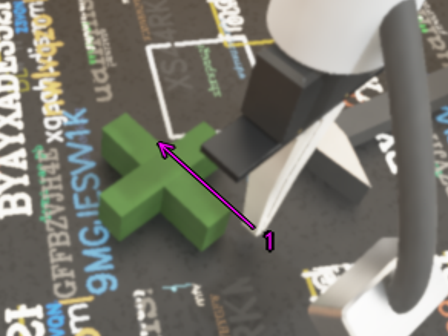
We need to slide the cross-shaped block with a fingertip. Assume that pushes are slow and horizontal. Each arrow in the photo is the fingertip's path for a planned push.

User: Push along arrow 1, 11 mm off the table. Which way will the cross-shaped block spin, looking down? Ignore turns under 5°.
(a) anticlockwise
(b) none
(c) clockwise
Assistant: a
